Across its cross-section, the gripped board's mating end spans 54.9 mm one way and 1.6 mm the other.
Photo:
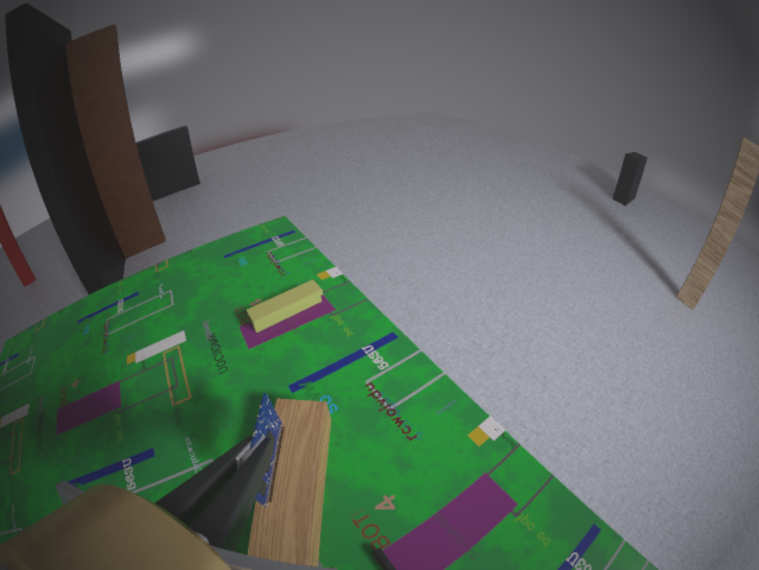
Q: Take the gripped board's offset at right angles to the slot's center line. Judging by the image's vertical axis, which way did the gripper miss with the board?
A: Down
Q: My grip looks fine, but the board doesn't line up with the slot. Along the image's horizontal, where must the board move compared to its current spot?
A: To the left of it.
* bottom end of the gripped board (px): [273, 463]
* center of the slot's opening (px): [276, 462]
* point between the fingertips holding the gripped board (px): [261, 443]
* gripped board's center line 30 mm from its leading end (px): [257, 443]
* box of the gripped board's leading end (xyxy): [264, 424, 282, 506]
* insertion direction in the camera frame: [0.01, 0.78, 0.63]
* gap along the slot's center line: 21.4 mm
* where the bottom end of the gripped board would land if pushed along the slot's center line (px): [282, 474]
